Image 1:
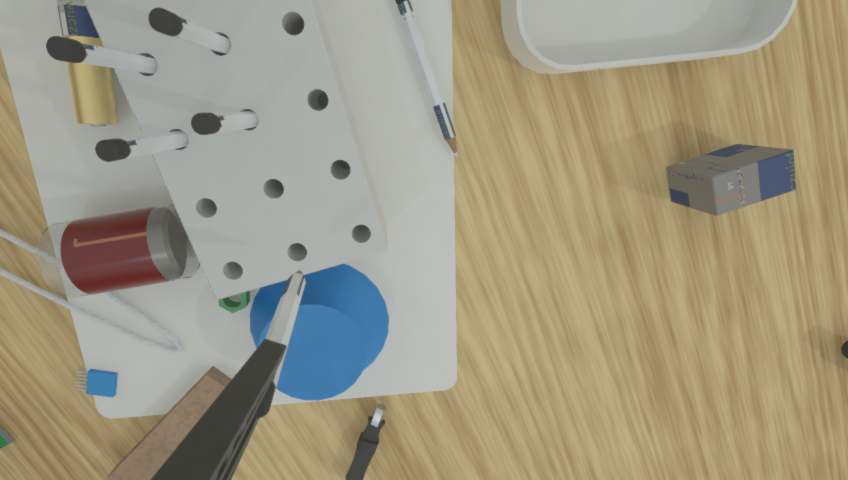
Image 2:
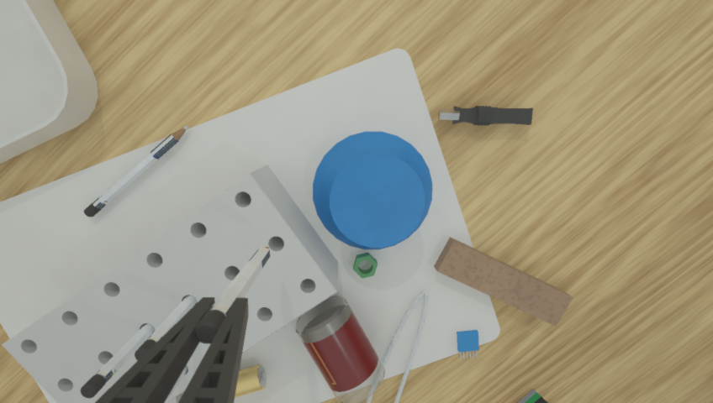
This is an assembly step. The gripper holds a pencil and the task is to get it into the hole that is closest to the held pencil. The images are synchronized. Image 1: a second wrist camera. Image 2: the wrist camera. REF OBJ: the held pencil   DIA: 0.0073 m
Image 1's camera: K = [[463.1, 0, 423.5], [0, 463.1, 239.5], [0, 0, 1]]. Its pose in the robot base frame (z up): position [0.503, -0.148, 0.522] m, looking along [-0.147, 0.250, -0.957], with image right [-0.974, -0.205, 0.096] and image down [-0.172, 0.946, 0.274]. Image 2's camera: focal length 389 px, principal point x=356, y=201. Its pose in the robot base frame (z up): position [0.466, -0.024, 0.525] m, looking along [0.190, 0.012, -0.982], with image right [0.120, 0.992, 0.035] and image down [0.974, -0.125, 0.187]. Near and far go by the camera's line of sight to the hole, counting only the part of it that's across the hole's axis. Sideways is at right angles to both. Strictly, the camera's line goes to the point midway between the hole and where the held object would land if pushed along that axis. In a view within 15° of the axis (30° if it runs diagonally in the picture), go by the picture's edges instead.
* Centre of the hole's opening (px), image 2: x=276, y=243
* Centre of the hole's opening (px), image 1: x=297, y=252
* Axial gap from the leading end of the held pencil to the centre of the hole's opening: 22.9 mm
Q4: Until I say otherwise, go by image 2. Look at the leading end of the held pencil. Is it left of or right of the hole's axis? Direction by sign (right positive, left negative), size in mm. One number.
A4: -3.0
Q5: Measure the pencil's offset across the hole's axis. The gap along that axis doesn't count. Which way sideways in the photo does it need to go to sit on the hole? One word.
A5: right
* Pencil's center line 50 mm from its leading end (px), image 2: x=245, y=278
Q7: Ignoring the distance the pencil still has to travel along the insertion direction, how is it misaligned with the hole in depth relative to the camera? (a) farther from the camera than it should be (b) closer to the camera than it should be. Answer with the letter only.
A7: b
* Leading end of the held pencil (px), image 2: x=268, y=247
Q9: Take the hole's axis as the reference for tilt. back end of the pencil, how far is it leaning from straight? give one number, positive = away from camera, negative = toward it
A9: -2°
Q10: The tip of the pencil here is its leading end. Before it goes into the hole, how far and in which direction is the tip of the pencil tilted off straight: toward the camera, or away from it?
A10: 2° away from the camera
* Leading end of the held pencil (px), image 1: x=300, y=270
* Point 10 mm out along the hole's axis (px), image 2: x=273, y=248
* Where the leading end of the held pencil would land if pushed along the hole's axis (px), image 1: x=307, y=254
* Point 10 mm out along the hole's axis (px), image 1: x=293, y=258
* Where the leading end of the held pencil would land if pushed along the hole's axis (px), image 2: x=275, y=235
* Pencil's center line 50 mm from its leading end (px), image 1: x=283, y=321
